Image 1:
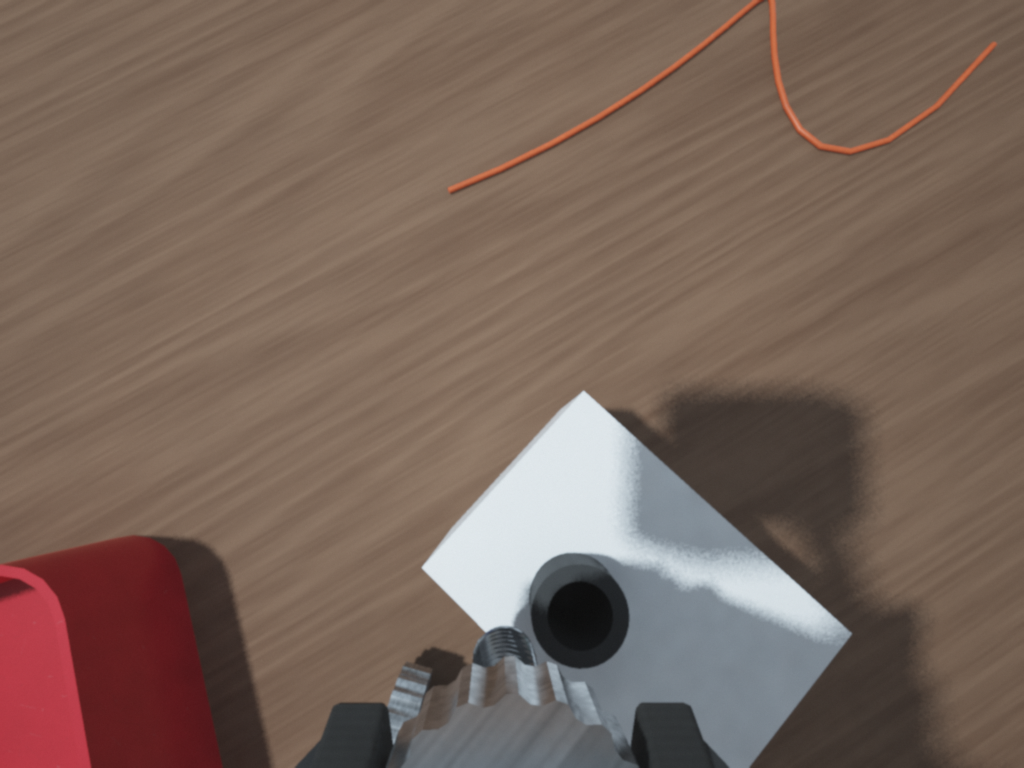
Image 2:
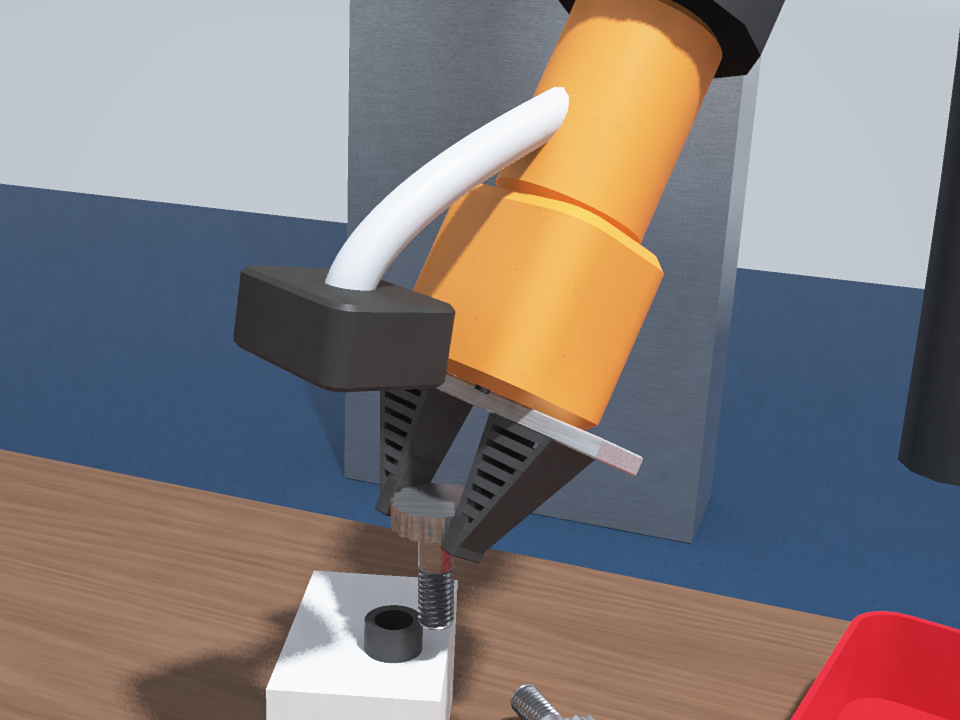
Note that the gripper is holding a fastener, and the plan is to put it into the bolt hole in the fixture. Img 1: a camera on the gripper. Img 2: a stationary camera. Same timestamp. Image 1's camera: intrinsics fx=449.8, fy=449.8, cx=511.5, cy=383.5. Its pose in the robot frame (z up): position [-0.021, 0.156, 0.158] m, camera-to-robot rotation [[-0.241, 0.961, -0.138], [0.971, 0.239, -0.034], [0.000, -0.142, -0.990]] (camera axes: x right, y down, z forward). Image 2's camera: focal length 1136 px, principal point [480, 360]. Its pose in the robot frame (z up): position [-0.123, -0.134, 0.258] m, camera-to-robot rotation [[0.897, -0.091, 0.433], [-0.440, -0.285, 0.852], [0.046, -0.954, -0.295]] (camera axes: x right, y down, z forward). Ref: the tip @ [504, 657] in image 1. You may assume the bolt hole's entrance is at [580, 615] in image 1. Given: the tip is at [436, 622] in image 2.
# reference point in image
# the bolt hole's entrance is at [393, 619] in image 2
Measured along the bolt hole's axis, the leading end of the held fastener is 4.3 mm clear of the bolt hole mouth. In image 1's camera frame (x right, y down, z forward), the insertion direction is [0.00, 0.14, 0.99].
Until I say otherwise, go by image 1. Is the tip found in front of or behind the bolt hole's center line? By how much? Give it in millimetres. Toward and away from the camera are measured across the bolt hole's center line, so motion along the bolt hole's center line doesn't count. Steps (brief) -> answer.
Image 1: tip at [504, 657], bolt hole at [580, 615]
Image 2: tip at [436, 622], bolt hole at [393, 619]
Let g be the gap along the axis, d the offset away from image 1's camera, and s the offset to the right in image 1
s ≈ -15.9 mm
In image 1 it looks 1.2 mm out along the axis: 0.35 g + 0.91 d + 0.21 s = 1.2
In image 2 it looks -0.6 mm out along the axis: 0.86 g + 0.36 d + 0.35 s = -0.6
Solving: g = 4.4 mm, d = 3.3 mm
Answer: Behind, 3.3 mm
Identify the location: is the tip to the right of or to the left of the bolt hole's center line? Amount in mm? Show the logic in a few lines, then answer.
Tip at [504, 657], bolt hole at [580, 615]
Gap along the axis ≈ 4.3 mm
Pushed straight in, it lands at [504, 647]
Its miss has a component of 79.9 px to the left
Scale that way ≈ 5.03 px/mm
Offset = 79.9 / 5.03 = 15.9 mm
Answer: Left, 15.9 mm
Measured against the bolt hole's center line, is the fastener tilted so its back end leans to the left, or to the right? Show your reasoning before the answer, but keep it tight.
Tip at [504, 657]
20 mm back along its center line: [507, 718]
If it were straight, that would be at [501, 720]
The difference has a component of 5.4 px to the right
At about 6.94 px/mm, that's 5.4 / 6.94 = 0.8 mm
Its back end leans asin(0.8 / 20) = 2° that way, so its tip points to the left
Answer: Right
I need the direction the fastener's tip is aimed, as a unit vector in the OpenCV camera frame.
[-0.04, 0.15, 0.99]
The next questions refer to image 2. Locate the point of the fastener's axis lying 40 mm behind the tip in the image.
[436, 508]
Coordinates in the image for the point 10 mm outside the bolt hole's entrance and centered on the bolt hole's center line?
[394, 593]
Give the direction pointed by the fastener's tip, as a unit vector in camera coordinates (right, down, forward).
[-0.01, 0.96, 0.28]
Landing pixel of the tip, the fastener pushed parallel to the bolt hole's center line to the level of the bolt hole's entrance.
[435, 633]
